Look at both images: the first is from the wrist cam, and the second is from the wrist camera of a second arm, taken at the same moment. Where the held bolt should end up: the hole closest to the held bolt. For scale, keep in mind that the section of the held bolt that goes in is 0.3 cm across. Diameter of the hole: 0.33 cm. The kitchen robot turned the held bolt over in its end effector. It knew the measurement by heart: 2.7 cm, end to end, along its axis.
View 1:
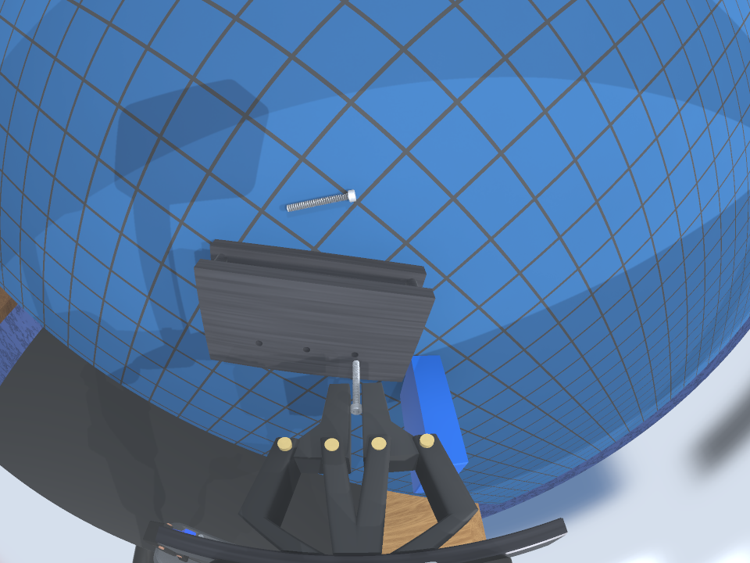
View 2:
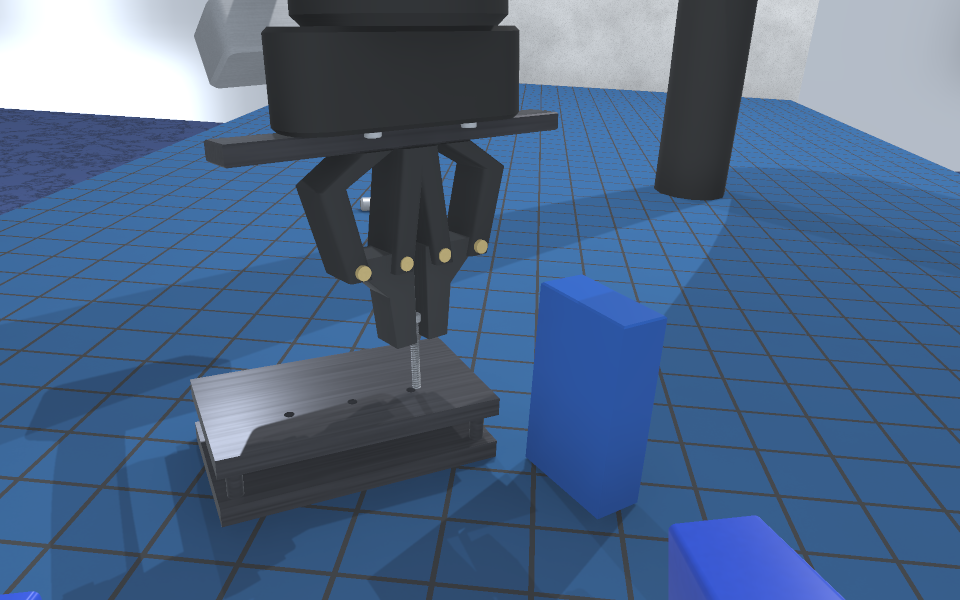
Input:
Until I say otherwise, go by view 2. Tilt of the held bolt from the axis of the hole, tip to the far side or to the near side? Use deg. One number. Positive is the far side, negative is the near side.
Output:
-2.9
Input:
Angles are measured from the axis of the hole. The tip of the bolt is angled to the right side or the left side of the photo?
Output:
It is angled to the right side.
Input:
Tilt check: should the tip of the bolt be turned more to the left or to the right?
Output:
left
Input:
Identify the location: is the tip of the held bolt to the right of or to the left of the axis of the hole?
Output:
right
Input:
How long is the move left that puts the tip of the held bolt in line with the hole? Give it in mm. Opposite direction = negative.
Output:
2
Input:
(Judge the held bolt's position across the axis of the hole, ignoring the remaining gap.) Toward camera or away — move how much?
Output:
2 mm away from the camera.
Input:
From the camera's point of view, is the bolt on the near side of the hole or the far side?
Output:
The near side.
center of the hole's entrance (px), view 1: (354, 354)
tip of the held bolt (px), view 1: (356, 362)
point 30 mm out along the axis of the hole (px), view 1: (356, 413)
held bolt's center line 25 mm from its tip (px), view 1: (356, 407)
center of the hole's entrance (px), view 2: (410, 389)
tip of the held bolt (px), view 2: (416, 387)
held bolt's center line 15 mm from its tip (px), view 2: (415, 347)
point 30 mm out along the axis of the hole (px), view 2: (412, 310)
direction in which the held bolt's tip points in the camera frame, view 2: [0.01, 0.94, 0.34]
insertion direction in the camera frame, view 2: [-0.05, 0.92, 0.39]
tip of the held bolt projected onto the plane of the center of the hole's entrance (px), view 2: (416, 392)
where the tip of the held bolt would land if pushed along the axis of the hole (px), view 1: (356, 358)
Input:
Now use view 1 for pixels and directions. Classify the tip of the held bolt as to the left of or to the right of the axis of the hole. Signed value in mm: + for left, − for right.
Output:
-1
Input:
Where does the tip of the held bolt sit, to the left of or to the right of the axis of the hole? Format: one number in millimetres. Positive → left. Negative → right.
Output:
-1
